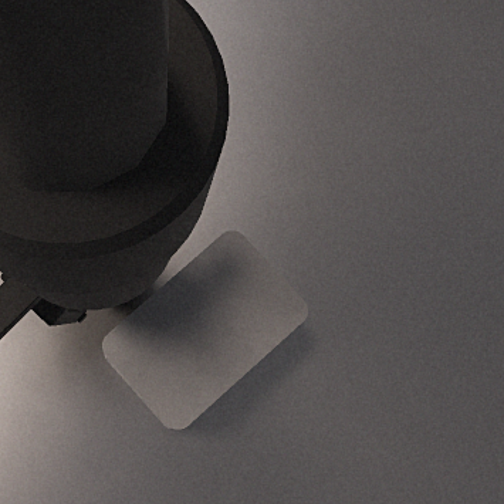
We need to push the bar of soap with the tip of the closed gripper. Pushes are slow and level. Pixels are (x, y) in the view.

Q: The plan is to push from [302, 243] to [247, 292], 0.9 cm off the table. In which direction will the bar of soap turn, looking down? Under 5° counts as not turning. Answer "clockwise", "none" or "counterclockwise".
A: none
